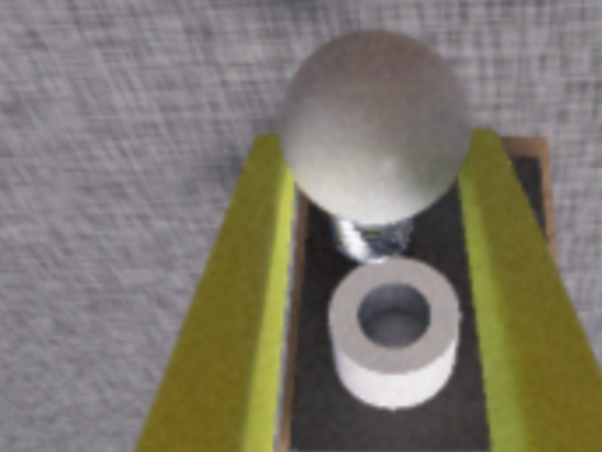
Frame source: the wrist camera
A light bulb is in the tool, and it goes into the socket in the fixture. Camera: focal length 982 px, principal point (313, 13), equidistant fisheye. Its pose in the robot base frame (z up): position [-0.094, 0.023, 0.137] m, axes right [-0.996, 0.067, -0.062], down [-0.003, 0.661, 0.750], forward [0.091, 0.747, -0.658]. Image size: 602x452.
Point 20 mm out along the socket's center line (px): (394, 270)
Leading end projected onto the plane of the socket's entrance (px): (373, 306)
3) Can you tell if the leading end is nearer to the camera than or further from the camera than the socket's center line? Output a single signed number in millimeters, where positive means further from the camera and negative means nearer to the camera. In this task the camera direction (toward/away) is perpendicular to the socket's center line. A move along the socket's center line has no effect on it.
1.9
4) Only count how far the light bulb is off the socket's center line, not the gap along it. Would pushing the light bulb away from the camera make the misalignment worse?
Yes
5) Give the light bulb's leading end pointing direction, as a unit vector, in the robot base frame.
[0.04, 1.00, 0.00]
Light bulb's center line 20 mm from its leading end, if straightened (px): (368, 166)
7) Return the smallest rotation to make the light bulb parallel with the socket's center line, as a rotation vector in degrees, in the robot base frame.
[0, 0, 2]
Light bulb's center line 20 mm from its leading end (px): (373, 166)
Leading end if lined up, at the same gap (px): (395, 238)
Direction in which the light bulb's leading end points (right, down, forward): [0.03, 0.66, 0.75]
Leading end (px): (370, 229)
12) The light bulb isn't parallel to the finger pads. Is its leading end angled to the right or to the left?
Left
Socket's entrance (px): (394, 315)
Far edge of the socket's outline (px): (393, 282)
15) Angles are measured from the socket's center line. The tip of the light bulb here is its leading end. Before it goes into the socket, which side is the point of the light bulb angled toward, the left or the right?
It's angled toward the left.
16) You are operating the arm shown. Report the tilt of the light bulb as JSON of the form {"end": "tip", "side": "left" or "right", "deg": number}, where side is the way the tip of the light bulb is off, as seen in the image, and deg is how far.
{"end": "tip", "side": "left", "deg": 2}
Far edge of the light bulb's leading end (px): (370, 195)
